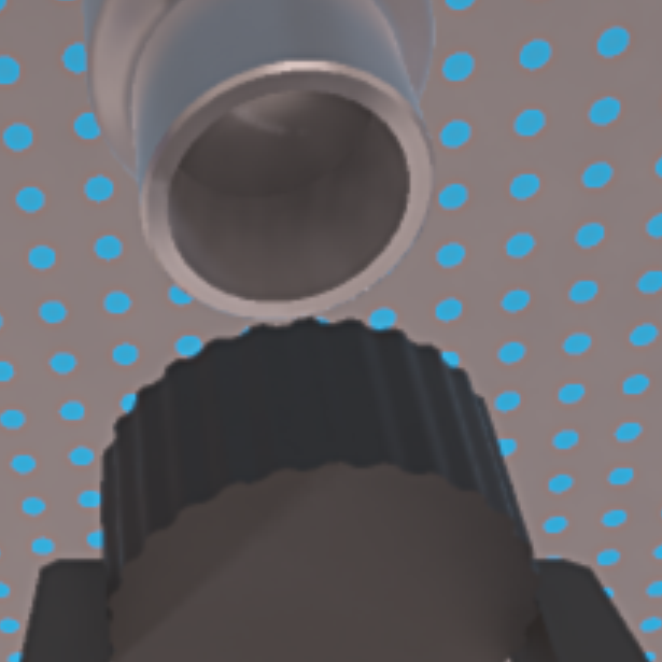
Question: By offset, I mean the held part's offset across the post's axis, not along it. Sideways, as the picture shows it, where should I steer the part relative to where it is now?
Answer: Further right

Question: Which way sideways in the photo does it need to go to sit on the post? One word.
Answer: right

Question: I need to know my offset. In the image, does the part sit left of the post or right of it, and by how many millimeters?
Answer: Left of it, 4 mm

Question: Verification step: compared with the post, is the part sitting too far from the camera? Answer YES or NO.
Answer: YES

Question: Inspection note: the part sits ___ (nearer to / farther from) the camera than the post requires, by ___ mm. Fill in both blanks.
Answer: Farther from, 7 mm

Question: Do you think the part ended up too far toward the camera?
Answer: No
